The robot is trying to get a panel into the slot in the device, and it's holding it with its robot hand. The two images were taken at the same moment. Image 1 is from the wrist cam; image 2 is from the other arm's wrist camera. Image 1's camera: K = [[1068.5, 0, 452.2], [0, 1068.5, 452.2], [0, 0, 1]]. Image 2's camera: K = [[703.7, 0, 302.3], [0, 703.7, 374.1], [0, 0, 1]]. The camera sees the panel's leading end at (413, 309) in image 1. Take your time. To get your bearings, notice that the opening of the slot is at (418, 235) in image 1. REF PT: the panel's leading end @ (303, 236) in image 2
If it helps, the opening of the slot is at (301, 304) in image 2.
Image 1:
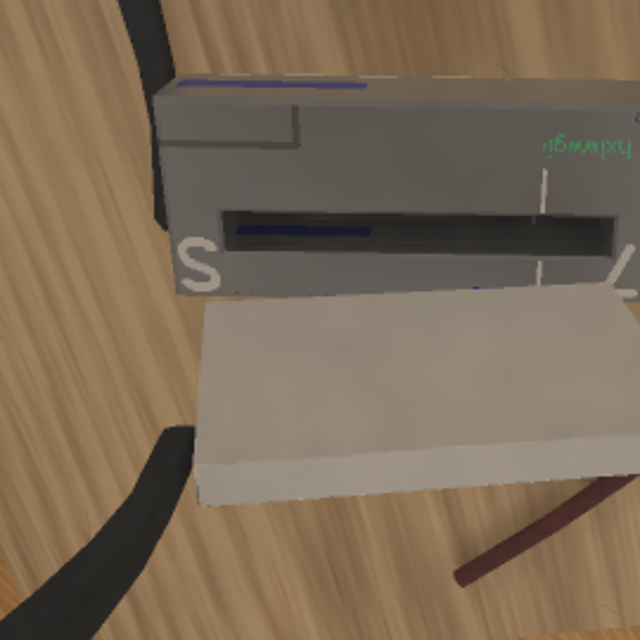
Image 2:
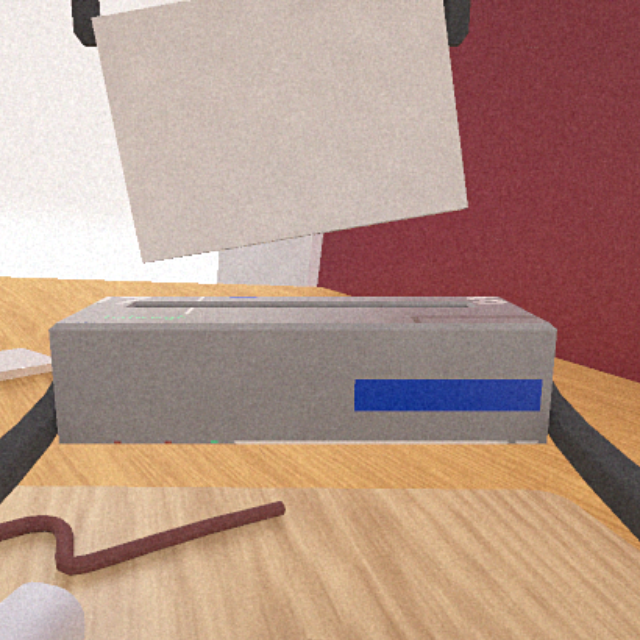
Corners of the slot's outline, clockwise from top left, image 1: (220, 212), (615, 218), (611, 257), (224, 251)
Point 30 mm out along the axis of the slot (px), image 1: (411, 300)
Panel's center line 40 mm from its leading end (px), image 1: (451, 439)
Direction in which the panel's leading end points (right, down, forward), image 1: [-0.16, -0.54, 0.82]
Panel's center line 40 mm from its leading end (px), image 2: (269, 28)
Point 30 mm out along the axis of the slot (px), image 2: (301, 144)
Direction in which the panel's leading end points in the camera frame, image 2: [0.16, 0.97, 0.18]
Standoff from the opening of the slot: 12.7 mm
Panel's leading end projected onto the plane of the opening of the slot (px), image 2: (303, 298)
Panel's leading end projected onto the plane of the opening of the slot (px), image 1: (415, 281)
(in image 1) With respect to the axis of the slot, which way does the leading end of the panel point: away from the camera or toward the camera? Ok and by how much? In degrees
Toward, 2.7°
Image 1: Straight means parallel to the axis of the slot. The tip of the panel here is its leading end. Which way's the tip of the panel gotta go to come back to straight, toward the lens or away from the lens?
Away
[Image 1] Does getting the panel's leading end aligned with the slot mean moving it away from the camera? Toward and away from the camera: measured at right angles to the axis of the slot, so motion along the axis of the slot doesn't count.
No
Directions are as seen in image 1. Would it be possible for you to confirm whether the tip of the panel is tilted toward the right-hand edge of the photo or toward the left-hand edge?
It is tilted toward the left-hand edge.
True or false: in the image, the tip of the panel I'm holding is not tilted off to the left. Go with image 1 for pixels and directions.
False
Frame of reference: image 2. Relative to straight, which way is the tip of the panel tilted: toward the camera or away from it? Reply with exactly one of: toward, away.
toward
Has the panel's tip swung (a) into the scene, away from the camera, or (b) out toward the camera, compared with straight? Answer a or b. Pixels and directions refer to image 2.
b
